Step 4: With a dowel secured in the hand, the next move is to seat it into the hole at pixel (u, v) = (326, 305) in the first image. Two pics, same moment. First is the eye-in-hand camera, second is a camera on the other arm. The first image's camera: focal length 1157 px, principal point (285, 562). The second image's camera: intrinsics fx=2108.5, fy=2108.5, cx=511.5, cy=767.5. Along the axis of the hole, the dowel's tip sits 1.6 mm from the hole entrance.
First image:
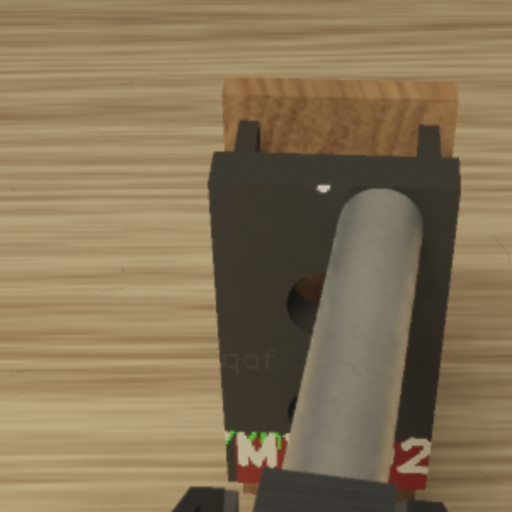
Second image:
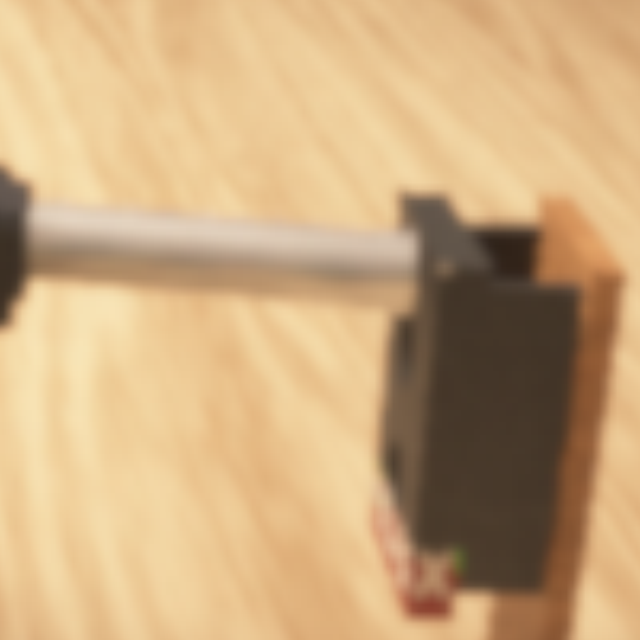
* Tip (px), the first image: (380, 226)
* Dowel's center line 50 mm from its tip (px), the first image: (331, 492)
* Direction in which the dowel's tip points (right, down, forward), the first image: [0.16, -0.74, 0.65]
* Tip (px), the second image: (411, 273)
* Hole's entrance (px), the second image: (405, 349)
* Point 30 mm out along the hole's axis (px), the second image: (206, 344)
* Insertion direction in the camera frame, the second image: [0.97, -0.02, 0.24]
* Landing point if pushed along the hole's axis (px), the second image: (423, 274)
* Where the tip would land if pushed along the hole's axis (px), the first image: (380, 219)

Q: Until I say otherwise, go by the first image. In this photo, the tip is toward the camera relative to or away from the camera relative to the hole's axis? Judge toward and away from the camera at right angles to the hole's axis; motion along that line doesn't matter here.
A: Toward

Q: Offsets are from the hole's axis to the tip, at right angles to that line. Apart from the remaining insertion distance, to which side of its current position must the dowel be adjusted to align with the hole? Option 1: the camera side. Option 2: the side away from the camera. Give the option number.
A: 2

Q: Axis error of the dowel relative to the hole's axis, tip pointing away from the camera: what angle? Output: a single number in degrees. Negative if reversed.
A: 1.1

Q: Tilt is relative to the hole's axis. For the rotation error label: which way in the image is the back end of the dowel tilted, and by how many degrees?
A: Left, 5.3°

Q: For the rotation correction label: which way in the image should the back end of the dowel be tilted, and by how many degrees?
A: Right, 5.3°

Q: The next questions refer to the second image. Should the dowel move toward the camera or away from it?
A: away

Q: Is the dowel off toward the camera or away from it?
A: toward
